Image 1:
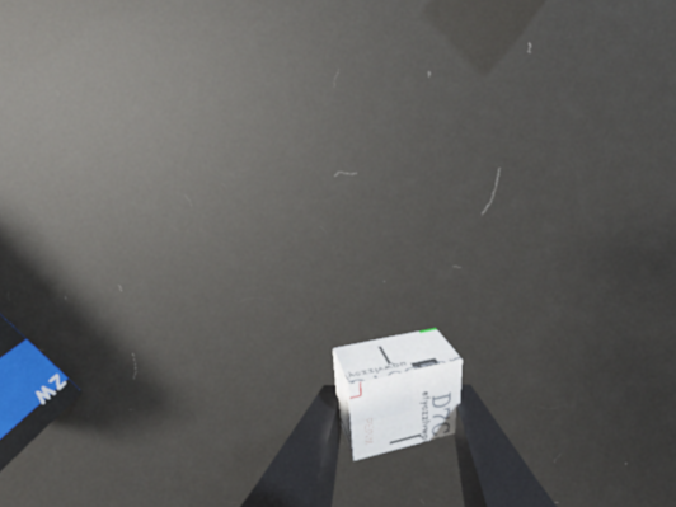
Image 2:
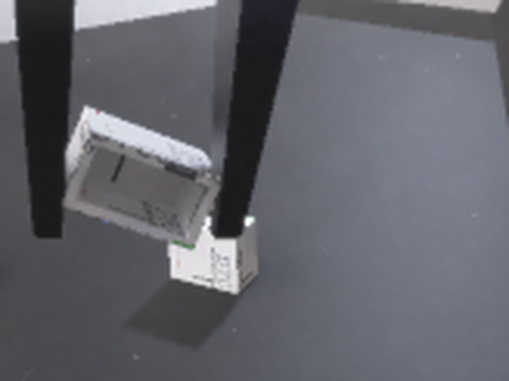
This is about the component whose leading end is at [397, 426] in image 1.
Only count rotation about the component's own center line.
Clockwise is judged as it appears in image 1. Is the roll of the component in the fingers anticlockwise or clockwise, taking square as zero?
Anticlockwise
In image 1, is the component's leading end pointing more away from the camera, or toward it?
Away
